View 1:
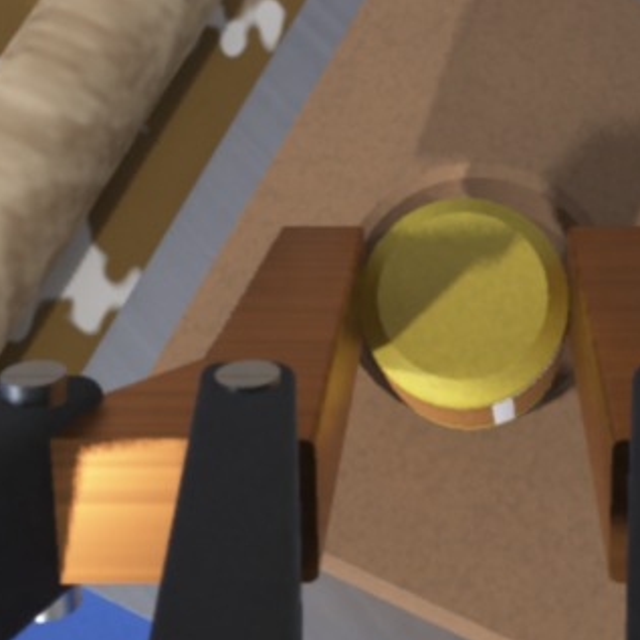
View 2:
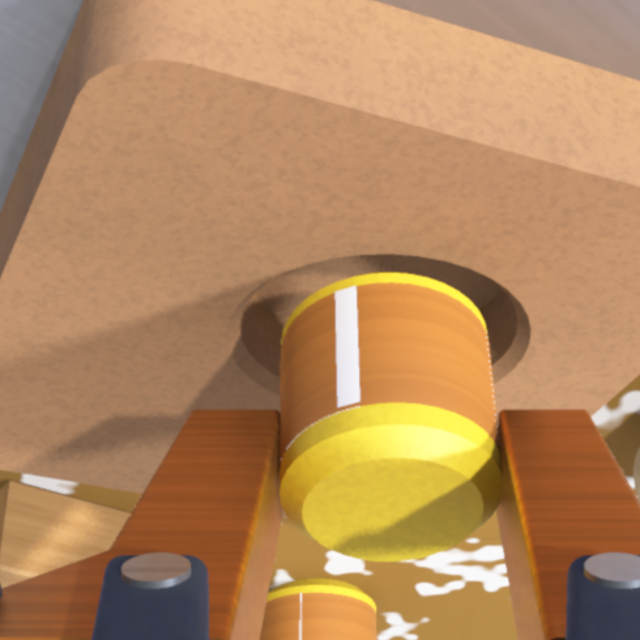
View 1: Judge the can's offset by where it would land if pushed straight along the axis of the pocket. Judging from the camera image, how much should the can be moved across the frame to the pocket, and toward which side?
0.8 mm toward the right
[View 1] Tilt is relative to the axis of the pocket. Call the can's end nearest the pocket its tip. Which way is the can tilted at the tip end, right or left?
Right
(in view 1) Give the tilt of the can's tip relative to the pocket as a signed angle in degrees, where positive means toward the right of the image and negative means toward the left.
+2°
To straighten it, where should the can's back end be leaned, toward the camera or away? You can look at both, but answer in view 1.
It should be leaned away from the camera.
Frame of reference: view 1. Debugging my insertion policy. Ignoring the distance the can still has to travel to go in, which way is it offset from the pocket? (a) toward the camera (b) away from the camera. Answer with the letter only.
a
